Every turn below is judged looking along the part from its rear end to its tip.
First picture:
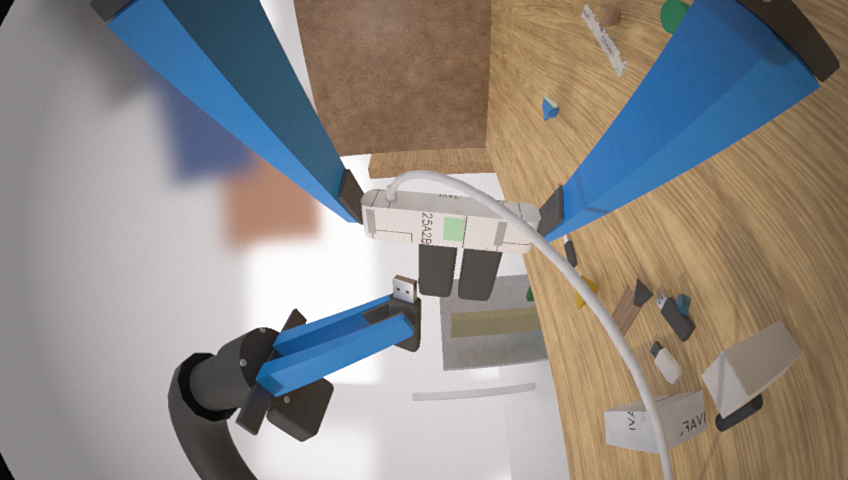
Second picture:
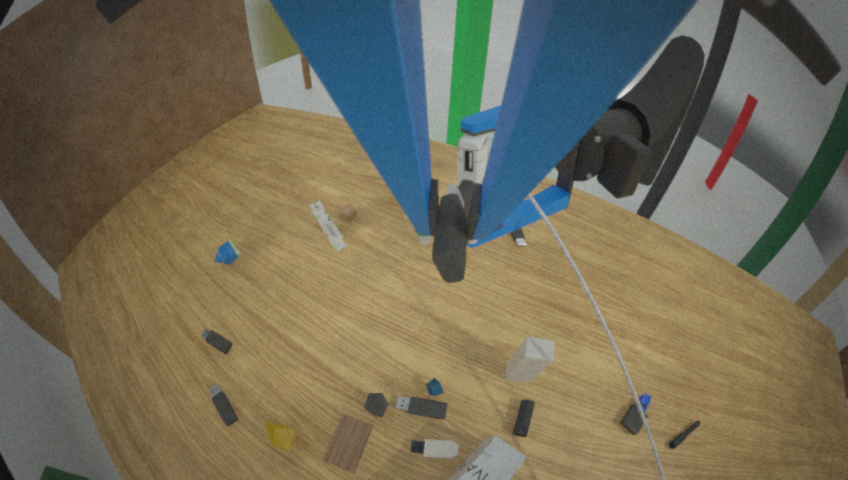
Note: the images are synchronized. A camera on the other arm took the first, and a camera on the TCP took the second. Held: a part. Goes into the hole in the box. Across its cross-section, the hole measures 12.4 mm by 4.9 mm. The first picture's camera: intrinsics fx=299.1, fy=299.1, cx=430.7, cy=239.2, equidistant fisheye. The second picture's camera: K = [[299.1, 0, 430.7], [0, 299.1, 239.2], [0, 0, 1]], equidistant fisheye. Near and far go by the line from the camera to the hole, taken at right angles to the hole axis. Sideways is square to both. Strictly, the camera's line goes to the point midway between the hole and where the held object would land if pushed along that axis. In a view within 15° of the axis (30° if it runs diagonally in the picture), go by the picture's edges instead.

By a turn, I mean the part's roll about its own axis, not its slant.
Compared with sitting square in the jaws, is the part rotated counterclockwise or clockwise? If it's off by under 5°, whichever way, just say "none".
counterclockwise
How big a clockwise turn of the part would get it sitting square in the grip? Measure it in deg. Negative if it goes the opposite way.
24
